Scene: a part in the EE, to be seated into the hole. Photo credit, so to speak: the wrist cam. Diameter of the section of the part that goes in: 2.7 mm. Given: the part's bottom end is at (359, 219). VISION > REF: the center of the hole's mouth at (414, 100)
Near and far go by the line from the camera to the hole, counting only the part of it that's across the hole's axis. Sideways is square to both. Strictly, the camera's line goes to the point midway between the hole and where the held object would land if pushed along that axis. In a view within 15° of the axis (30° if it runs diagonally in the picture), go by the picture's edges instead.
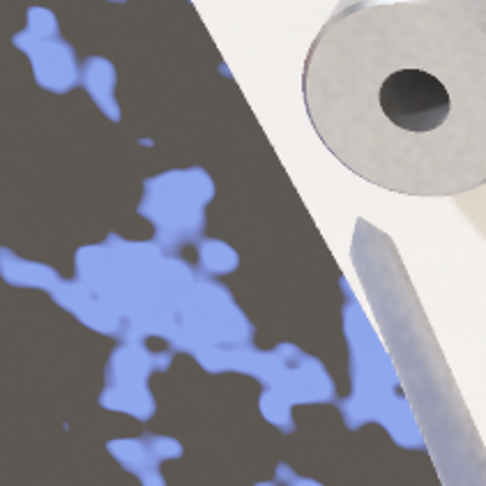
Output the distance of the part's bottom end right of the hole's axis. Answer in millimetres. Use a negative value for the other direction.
0.4

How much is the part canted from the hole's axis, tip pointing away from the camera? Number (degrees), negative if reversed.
14

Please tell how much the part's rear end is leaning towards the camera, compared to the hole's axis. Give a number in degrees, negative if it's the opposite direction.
14

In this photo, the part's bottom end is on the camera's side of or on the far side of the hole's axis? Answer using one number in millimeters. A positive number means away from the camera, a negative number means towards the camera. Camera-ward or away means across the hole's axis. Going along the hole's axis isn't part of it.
0.8

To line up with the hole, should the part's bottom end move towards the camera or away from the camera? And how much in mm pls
towards, 0.8 mm

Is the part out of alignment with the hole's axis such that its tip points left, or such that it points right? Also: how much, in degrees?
left, 22°

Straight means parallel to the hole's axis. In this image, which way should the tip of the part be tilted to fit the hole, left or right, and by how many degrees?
Right, 22 degrees

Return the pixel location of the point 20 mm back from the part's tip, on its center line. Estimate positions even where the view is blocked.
(433, 393)

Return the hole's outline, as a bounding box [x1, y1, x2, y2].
[378, 68, 450, 132]

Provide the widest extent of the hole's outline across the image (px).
73 px

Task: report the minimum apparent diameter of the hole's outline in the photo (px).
61 px

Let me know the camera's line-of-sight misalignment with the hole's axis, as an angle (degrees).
31°

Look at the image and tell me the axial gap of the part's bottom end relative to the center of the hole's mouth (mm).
13.5 mm

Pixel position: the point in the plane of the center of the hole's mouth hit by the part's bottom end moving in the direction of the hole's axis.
(415, 113)
